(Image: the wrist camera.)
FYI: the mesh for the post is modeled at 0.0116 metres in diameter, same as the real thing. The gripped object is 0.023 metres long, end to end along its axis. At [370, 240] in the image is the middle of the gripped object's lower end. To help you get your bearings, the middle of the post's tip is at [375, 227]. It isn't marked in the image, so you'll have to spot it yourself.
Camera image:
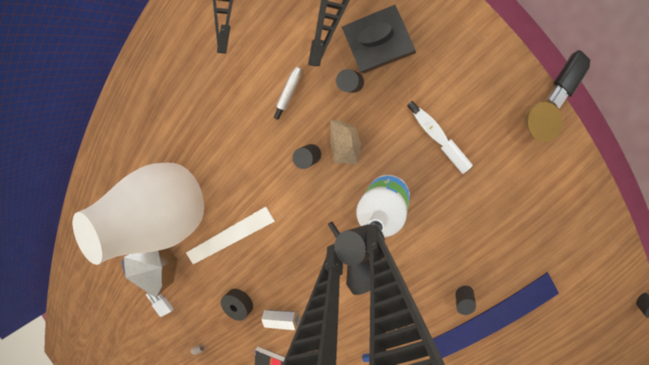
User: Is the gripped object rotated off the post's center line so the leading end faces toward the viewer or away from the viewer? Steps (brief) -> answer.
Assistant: Leading end at [370, 240]
20 mm back along its center line: [352, 247]
If it were straight, that would be at [363, 256]
The difference has a component of 3.2 px toward the viewer
At about 1.73 px/mm, that's 3.2 / 1.73 = 1.8 mm
Its back end leans asin(1.8 / 20) = 5° that way, so its leading end points away from the viewer
=> away

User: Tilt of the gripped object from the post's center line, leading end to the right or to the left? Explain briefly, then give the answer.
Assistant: Leading end at [370, 240]
20 mm back along its center line: [352, 247]
If it were straight, that would be at [363, 256]
The difference has a component of 13.4 px to the left
At about 1.98 px/mm, that's 13.4 / 1.98 = 6.8 mm
Its back end leans asin(6.8 / 20) = 20° that way, so its leading end points to the right
=> right

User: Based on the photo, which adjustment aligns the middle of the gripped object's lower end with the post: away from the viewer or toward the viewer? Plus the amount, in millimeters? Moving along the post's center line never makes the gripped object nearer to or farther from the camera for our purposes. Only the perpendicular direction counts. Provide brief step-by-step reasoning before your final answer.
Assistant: Leading end at [370, 240], post at [375, 227]
Gap along the axis ≈ 30.3 mm
Pushed straight on, it lands at [378, 220]
Its miss has a component of 7.2 px toward the viewer
Scale that way ≈ 1.42 px/mm
Offset = 7.2 / 1.42 = 5.1 mm
=> 5.1 mm away

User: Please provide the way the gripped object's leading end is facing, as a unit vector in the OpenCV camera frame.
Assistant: [0.56, -0.02, 0.83]
